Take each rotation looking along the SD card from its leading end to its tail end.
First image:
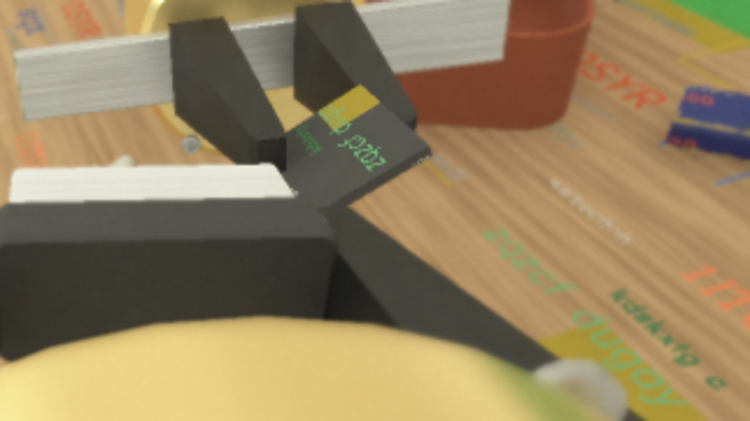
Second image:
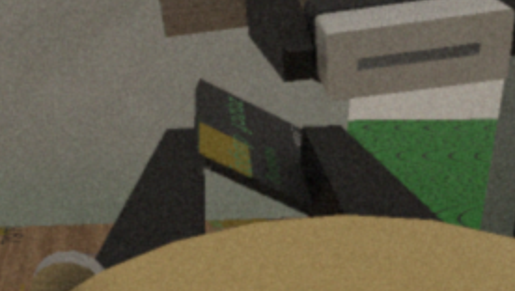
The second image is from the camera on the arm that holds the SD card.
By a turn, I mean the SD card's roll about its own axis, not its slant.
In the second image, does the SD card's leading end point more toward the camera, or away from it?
Away
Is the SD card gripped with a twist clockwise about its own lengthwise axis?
No
